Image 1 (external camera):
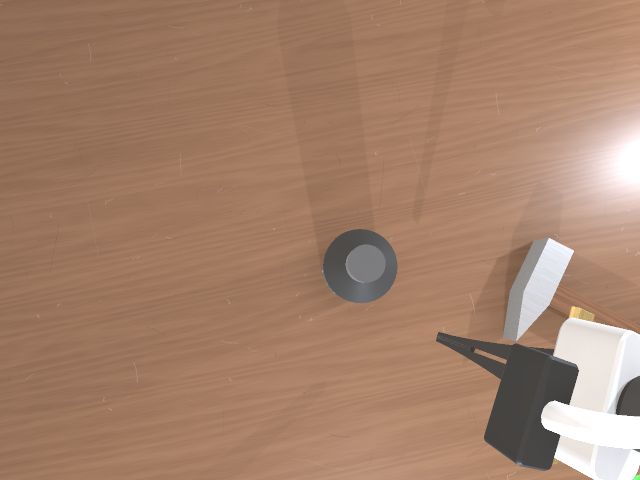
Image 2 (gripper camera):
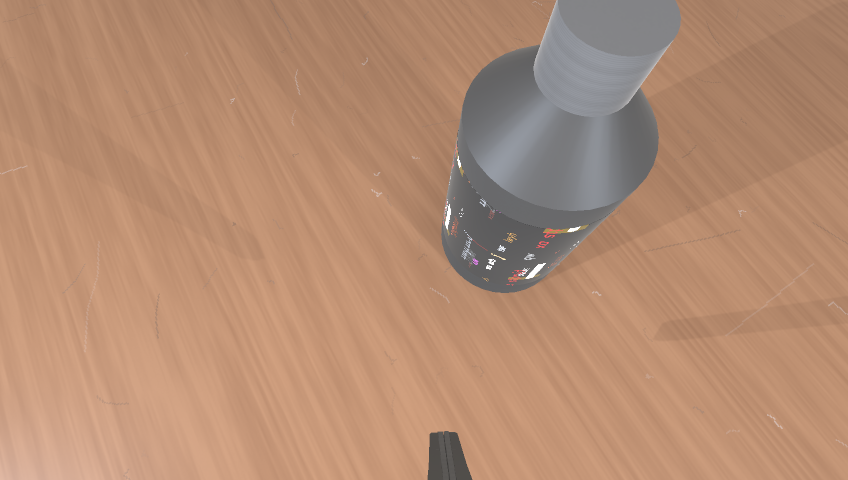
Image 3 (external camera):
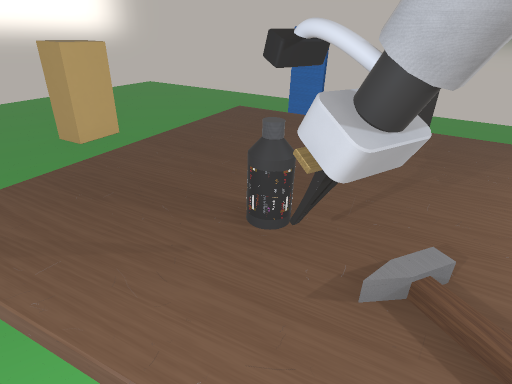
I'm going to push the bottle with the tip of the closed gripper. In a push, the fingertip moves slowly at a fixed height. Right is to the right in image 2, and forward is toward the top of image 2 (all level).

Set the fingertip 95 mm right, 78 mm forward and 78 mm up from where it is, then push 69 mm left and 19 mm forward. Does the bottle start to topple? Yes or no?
Yes
